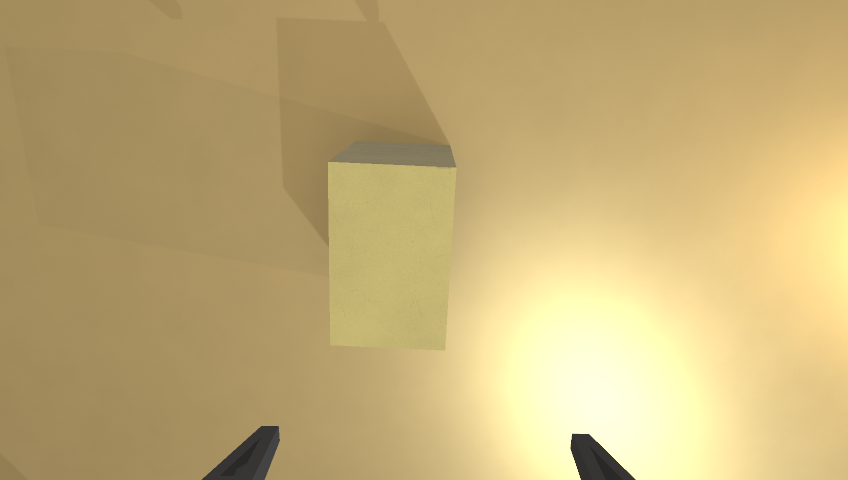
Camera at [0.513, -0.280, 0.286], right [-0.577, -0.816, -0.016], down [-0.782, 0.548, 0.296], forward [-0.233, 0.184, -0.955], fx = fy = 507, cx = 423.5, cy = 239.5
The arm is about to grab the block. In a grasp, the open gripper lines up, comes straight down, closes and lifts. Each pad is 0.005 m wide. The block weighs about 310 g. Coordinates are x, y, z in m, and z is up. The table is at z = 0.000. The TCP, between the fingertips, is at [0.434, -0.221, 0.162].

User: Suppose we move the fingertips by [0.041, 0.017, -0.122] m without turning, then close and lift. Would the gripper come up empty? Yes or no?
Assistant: Yes
